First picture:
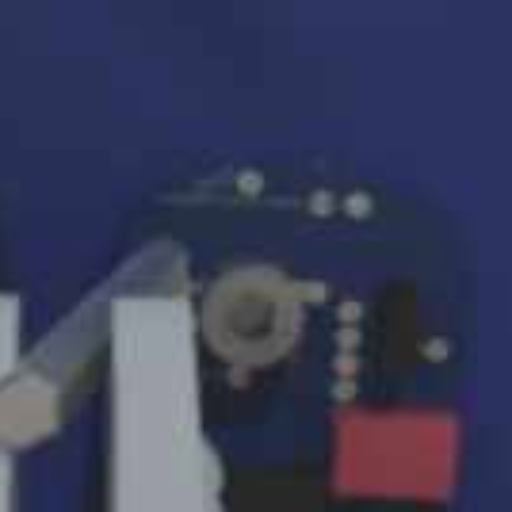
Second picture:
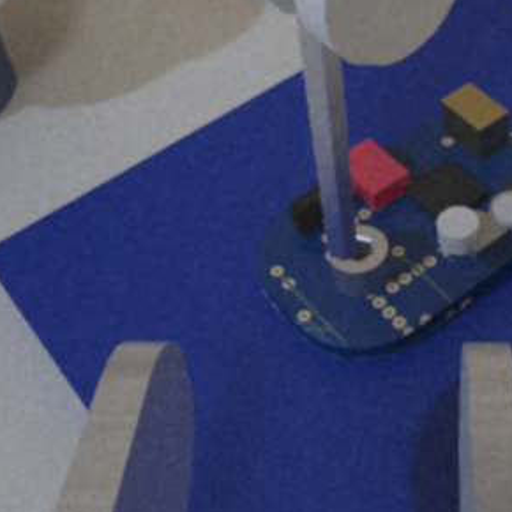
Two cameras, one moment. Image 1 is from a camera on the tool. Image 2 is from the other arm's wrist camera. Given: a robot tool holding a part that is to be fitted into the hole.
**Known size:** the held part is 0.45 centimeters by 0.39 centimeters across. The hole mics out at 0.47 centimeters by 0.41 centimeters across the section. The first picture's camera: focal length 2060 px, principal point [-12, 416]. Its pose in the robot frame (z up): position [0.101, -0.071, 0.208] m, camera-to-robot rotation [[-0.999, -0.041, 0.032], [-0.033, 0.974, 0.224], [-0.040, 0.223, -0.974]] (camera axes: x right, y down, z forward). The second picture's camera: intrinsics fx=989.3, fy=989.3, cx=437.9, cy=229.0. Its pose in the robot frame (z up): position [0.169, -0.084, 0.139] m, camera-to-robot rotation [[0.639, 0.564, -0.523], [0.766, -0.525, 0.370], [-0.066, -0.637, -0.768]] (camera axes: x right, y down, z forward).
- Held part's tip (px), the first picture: [164, 262]
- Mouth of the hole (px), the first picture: [252, 317]
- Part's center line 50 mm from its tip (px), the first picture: [68, 363]
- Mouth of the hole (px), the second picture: [357, 248]
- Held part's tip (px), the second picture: [342, 248]
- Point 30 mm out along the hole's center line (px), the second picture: [328, 105]
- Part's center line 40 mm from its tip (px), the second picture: [319, 45]
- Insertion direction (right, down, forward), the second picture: [0.07, 0.64, 0.77]
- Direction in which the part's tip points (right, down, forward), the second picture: [-0.02, 0.53, 0.85]
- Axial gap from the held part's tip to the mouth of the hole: 14.2 mm
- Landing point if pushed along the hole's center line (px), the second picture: [356, 309]
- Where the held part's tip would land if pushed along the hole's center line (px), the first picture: [158, 238]
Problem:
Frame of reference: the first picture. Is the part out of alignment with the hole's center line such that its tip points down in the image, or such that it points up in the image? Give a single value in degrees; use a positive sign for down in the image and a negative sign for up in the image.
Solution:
1
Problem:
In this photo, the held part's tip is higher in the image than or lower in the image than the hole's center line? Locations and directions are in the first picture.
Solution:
Higher
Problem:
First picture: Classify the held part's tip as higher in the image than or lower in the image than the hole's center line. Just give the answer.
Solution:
Higher
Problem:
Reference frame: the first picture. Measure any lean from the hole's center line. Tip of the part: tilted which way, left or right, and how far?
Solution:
9° to the right
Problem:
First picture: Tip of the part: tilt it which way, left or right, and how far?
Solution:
9° to the left
